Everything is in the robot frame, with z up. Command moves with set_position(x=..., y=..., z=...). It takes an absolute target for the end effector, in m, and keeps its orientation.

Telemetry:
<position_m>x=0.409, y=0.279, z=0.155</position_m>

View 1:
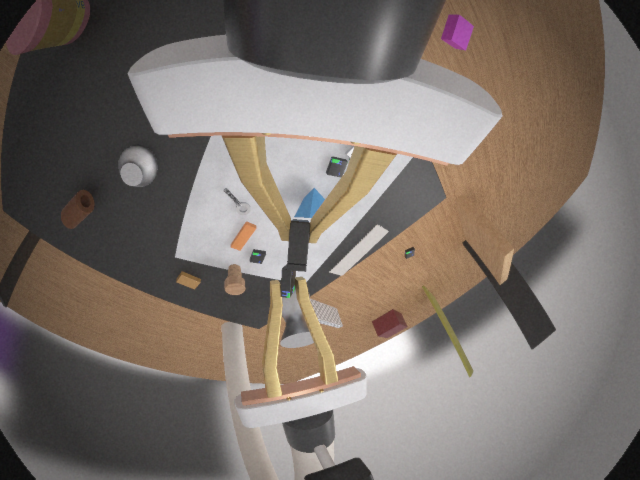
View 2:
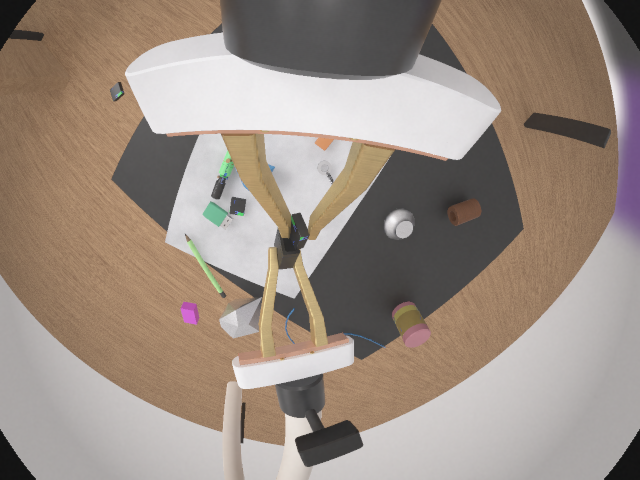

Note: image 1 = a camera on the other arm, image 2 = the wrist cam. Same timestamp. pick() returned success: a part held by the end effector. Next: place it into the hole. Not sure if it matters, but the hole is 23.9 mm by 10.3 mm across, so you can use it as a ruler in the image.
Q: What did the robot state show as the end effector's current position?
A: x=0.409, y=0.279, z=0.155
